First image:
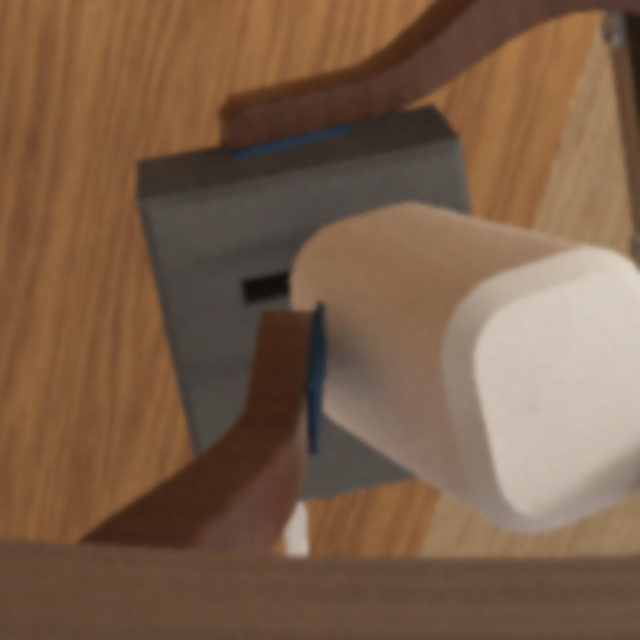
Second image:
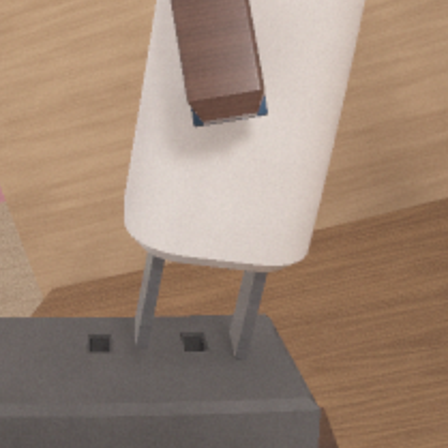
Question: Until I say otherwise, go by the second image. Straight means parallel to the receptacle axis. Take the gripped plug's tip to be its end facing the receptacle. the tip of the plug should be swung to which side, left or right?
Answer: right
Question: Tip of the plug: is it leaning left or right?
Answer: Left.
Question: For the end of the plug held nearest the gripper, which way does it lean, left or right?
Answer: right
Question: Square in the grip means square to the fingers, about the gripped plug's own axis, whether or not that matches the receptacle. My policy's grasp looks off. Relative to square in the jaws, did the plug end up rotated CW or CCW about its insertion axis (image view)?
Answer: CCW
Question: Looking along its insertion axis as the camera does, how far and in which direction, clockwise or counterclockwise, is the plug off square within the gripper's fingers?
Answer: It's 13° counterclockwise off square in the fingers.
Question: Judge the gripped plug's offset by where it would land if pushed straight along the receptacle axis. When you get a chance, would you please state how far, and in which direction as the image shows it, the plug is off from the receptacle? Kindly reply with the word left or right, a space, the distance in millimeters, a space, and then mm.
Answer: right 5.5 mm
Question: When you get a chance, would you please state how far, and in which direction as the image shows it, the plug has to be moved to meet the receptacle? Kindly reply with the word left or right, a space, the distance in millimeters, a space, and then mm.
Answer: left 5.5 mm
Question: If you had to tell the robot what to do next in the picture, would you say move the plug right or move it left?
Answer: I'd say move it left.
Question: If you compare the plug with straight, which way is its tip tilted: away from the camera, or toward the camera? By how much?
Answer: Away from the camera, 14 degrees
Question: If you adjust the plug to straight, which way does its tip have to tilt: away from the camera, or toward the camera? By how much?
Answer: Toward the camera, 14 degrees
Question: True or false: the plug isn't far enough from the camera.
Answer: True
